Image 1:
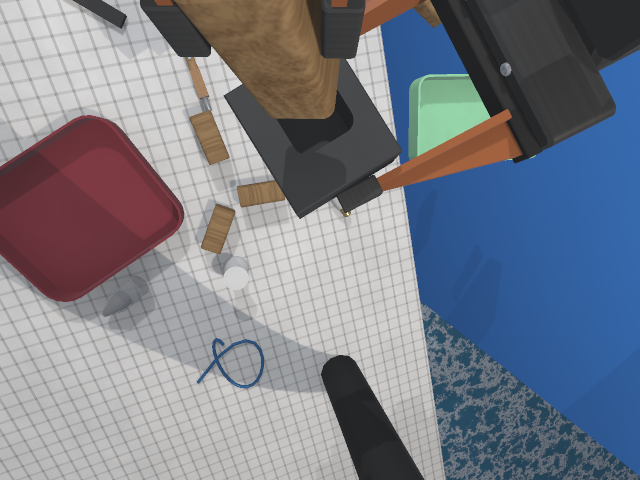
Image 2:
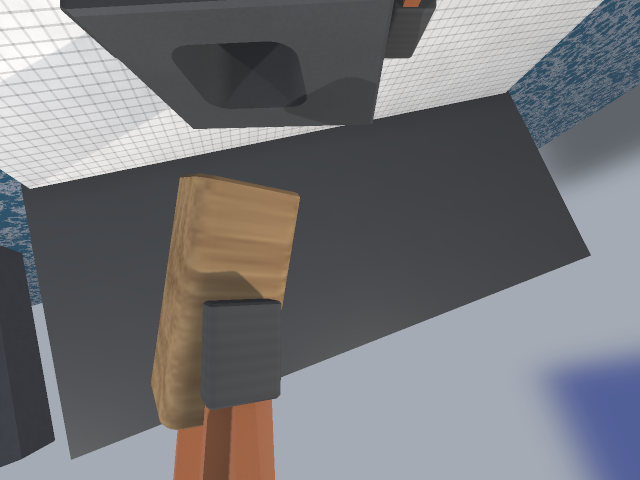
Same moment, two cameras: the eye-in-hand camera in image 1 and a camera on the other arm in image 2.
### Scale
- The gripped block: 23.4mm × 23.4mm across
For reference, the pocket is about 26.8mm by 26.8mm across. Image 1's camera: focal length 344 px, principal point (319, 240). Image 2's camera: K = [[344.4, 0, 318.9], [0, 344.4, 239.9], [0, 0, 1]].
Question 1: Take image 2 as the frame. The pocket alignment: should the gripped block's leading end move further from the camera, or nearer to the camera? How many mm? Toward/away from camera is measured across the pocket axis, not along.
nearer, 2 mm

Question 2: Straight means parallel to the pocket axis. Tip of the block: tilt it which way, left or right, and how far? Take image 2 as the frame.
7° to the left

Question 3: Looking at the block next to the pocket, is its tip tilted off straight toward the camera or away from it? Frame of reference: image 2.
Its tip is tilted off toward the camera.

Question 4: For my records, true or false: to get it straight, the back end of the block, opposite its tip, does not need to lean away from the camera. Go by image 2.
True

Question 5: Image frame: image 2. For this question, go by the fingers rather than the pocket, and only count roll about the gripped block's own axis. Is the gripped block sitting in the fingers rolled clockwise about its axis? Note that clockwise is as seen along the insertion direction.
yes

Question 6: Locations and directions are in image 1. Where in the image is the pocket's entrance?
(312, 113)

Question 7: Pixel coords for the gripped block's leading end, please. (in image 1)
(302, 85)

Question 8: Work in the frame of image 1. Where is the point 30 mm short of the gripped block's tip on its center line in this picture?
(270, 21)

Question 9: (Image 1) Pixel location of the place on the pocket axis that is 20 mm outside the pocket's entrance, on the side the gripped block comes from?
(310, 91)

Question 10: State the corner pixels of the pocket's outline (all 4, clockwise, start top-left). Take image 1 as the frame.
(266, 102), (323, 67), (359, 124), (301, 159)

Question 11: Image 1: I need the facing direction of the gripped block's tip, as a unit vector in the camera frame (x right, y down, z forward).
[0.21, 0.08, 0.97]

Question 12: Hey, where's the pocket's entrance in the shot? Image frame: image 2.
(246, 81)

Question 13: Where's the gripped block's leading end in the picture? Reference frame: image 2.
(239, 184)

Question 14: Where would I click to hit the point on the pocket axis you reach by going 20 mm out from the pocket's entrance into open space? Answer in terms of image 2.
(244, 164)

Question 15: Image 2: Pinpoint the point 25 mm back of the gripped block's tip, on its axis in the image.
(223, 288)

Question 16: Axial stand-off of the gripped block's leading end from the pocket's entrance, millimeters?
24 mm

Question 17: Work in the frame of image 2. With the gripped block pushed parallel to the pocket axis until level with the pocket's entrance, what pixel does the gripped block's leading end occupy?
(242, 85)

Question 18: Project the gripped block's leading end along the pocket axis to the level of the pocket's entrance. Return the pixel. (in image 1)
(306, 112)

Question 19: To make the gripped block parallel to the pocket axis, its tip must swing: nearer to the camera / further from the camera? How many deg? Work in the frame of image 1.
further, 5°

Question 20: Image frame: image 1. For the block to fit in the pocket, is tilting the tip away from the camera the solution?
Yes

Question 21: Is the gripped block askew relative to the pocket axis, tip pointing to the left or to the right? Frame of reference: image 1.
right

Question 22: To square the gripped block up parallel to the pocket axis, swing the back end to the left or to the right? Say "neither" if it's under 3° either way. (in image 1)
right
